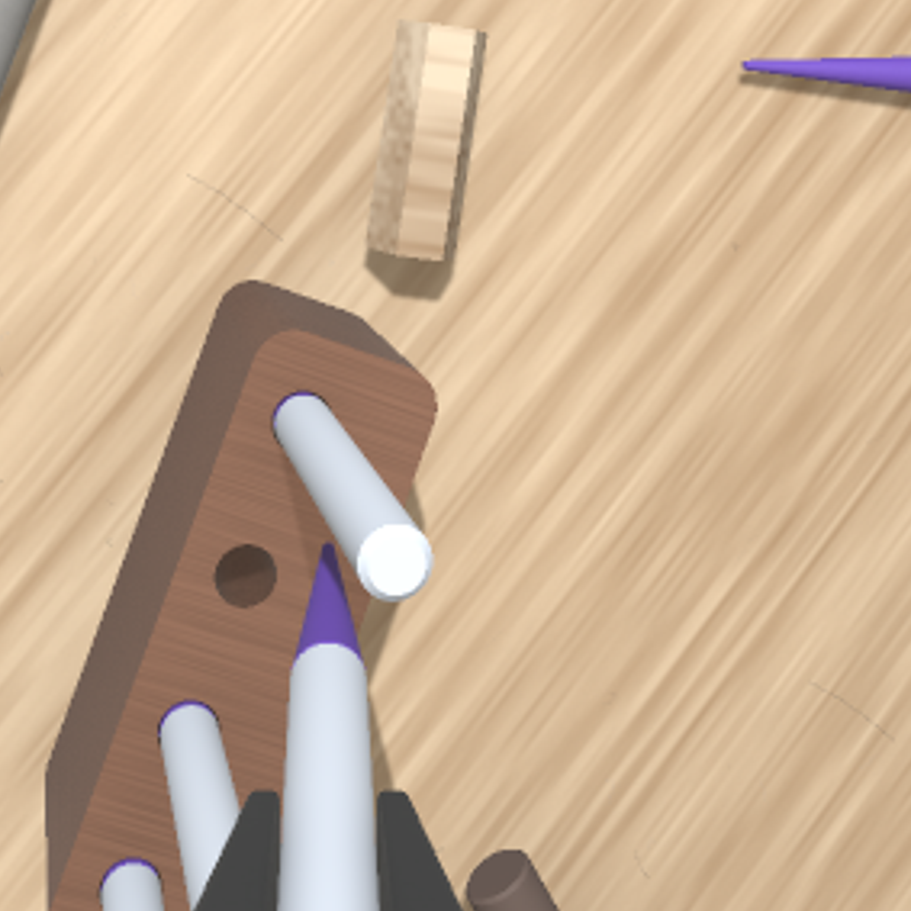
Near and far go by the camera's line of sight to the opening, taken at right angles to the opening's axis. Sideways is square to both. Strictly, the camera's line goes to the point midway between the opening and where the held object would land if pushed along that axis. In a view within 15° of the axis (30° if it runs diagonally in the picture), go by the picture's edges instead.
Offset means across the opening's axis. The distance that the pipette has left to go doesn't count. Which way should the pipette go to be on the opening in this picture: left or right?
left
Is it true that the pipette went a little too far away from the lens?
No
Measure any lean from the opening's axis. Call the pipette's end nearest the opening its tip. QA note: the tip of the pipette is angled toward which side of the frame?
Right
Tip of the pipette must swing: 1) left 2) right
1
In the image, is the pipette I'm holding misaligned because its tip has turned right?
Yes
